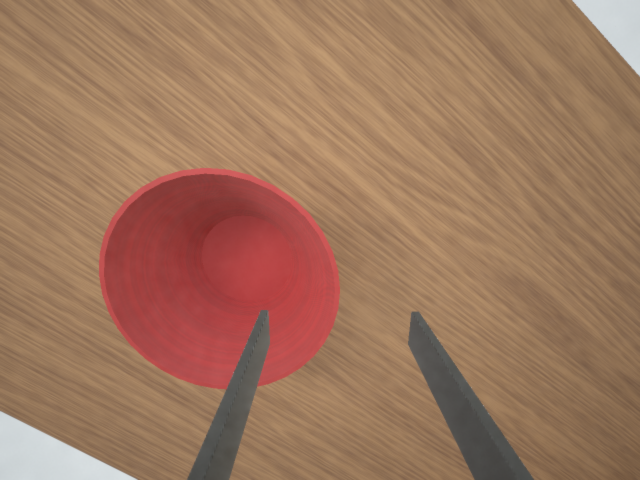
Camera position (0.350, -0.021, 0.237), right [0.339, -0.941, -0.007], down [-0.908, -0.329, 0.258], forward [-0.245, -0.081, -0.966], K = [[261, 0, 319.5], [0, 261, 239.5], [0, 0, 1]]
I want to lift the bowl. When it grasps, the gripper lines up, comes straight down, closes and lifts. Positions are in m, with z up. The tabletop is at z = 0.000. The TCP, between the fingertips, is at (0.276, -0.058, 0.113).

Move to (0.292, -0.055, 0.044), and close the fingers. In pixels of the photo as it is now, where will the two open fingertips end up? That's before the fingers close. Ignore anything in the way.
(288, 257) and (385, 258)

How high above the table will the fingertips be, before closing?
0.044 m

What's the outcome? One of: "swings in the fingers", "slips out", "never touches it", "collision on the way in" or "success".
swings in the fingers
